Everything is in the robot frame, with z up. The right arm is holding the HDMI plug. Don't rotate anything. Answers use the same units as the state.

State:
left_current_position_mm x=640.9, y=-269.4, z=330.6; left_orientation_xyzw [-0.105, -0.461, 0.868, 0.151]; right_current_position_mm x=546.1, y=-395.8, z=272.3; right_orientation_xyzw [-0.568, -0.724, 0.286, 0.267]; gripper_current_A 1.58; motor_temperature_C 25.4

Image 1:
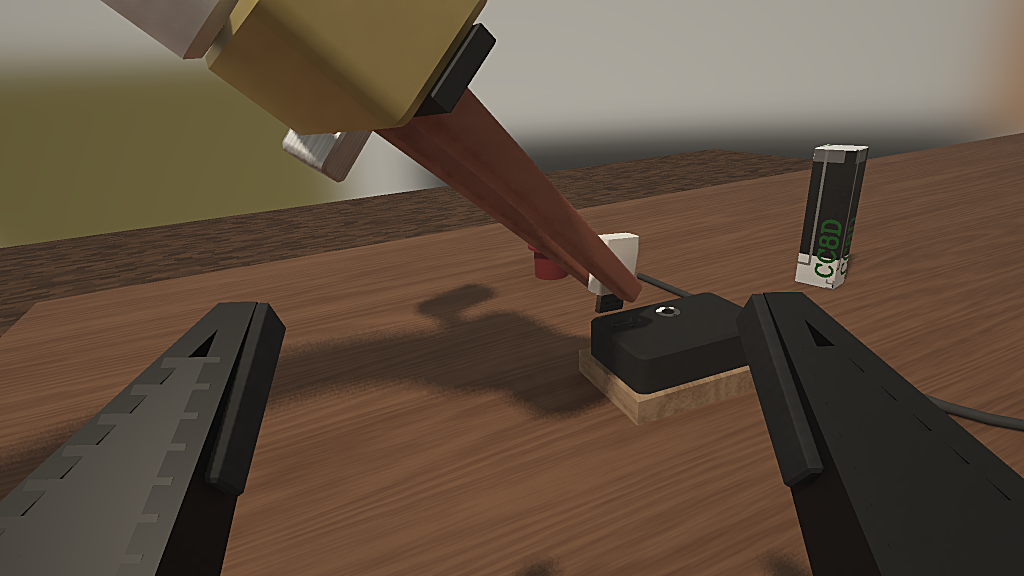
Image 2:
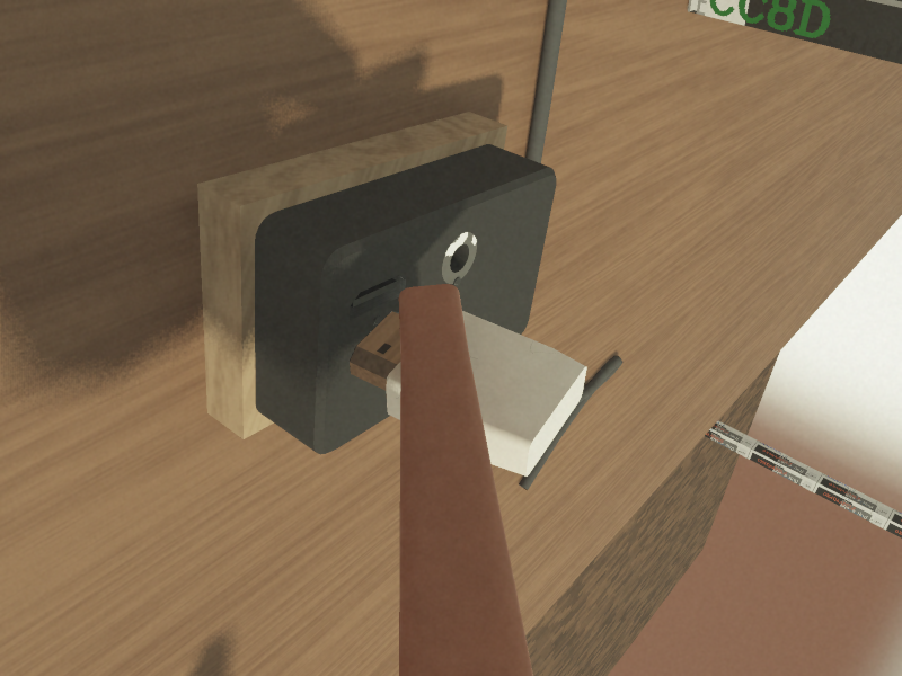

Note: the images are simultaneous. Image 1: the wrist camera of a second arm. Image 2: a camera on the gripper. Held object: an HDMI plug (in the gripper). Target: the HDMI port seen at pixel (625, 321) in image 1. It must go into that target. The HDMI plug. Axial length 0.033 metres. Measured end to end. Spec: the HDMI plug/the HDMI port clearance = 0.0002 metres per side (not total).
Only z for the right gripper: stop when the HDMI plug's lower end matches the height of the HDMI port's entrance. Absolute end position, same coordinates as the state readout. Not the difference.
x=546.1, y=-395.8, z=264.0

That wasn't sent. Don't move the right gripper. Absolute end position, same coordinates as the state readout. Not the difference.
x=546.1, y=-395.8, z=272.3
